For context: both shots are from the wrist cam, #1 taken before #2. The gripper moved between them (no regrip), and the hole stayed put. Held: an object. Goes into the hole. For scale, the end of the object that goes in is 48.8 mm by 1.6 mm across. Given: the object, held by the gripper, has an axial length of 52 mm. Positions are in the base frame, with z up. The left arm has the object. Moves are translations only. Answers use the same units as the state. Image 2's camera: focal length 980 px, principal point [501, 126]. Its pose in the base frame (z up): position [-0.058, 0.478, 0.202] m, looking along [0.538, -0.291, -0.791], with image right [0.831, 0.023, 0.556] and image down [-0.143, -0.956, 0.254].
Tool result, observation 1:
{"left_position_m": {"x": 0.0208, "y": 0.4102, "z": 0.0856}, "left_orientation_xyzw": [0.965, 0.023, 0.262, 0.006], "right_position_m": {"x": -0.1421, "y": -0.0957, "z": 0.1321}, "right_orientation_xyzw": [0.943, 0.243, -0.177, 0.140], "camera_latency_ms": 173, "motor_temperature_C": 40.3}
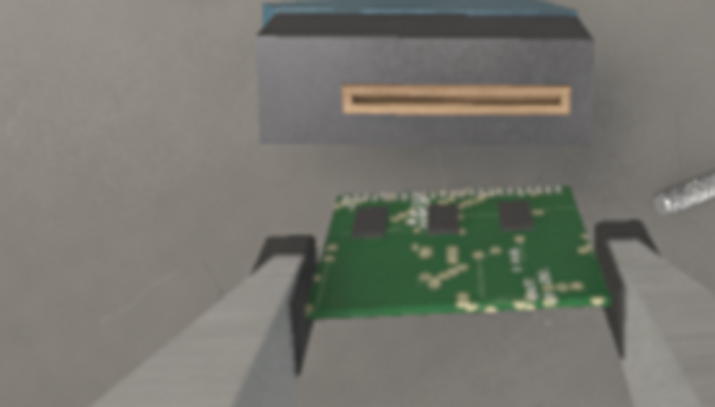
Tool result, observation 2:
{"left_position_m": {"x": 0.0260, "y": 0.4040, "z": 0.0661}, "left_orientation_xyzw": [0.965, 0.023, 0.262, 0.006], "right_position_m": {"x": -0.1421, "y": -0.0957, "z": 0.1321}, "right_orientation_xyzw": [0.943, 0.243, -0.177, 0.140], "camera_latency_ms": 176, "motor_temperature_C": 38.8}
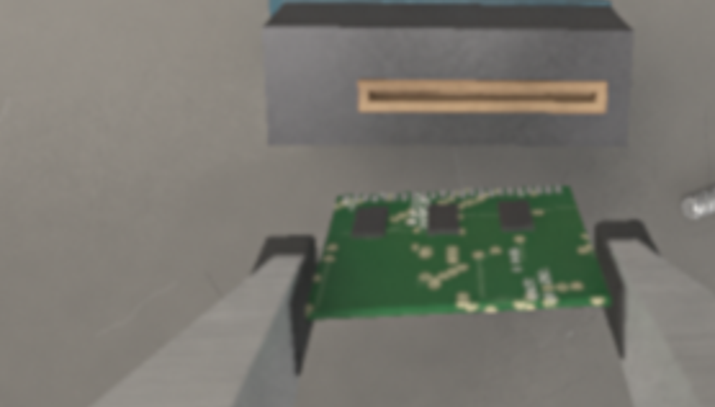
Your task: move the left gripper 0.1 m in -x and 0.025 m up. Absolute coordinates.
{"x": -0.0740, "y": 0.4040, "z": 0.0911}

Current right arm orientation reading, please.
[0.943, 0.243, -0.177, 0.140]
